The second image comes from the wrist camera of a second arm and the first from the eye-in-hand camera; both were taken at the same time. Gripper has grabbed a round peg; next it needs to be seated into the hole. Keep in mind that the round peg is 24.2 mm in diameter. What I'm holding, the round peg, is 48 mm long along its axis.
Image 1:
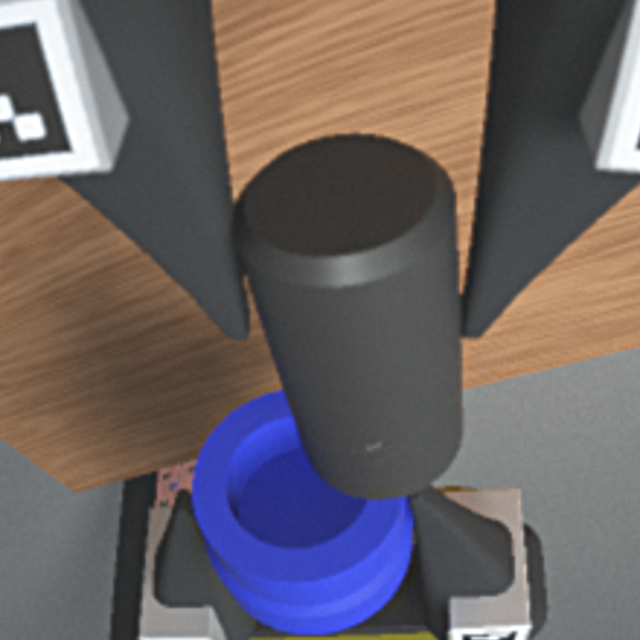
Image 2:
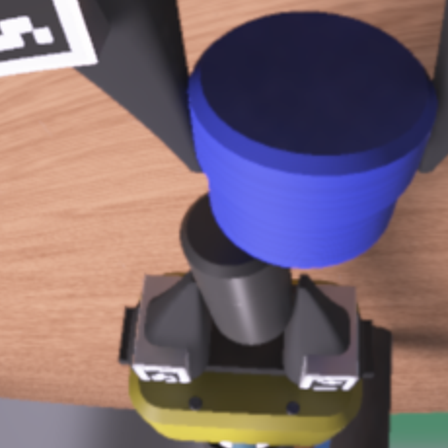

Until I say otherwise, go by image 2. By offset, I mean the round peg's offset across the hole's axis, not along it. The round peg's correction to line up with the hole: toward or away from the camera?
Toward
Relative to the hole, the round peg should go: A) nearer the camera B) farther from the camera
A
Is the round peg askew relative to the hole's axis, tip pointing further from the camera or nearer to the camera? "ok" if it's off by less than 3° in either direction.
nearer
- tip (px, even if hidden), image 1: (383, 435)
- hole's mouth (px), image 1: (297, 479)
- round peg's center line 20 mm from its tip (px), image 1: (368, 353)
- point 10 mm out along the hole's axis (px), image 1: (290, 452)
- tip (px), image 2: (231, 224)
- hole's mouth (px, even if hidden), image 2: (303, 188)
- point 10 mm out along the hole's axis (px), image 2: (299, 217)
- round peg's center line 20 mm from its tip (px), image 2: (242, 265)
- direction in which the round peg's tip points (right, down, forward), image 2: [0.00, -0.43, -0.90]
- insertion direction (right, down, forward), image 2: [0.08, -0.49, -0.87]
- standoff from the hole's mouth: 14.1 mm
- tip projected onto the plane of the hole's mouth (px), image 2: (228, 183)
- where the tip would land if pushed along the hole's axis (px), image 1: (384, 475)
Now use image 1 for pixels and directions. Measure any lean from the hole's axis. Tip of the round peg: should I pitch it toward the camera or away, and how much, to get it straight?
Away, 5°
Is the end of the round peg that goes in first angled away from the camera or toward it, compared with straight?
toward
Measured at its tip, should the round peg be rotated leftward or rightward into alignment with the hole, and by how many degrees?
Leftward, 4°
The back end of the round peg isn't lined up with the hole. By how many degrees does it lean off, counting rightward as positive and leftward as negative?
-4°
